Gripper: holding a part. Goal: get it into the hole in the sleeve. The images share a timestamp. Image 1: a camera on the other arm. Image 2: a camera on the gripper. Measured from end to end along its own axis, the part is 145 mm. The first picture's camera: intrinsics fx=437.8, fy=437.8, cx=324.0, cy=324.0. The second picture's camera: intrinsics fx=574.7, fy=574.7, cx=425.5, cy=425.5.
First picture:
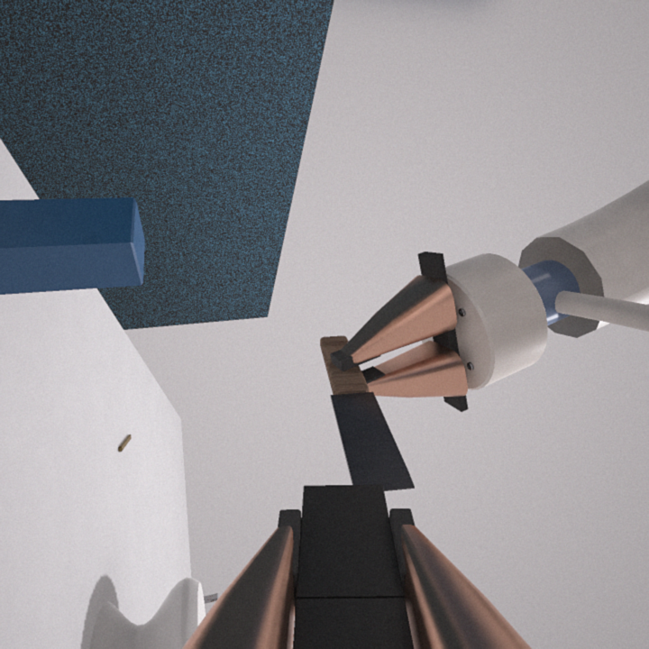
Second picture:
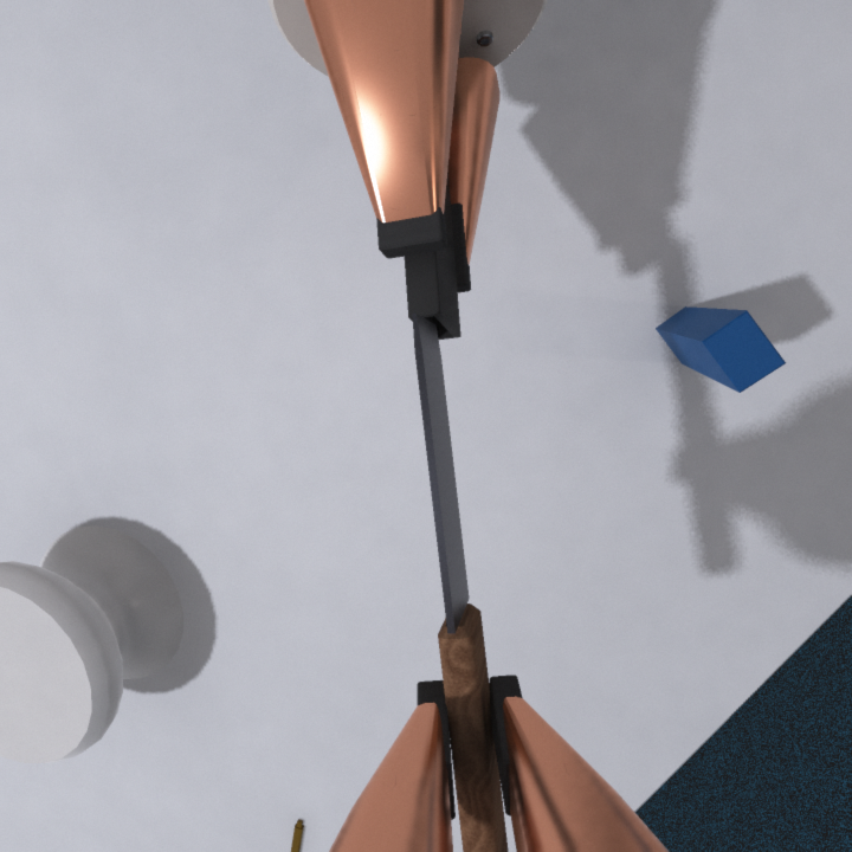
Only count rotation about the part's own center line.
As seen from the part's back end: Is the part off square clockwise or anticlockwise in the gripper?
anticlockwise
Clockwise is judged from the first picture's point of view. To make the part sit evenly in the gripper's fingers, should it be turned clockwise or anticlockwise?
anticlockwise
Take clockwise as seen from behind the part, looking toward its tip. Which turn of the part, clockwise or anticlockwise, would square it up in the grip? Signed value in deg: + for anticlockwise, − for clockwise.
-12
